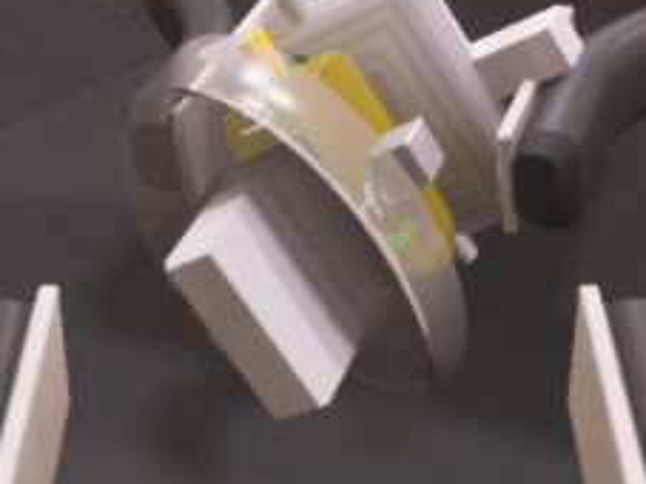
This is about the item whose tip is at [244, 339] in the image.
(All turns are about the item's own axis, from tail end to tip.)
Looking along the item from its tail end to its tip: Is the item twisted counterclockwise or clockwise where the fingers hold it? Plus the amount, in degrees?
clockwise, 28°
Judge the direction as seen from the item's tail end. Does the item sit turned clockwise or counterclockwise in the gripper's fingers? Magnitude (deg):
clockwise, 28°
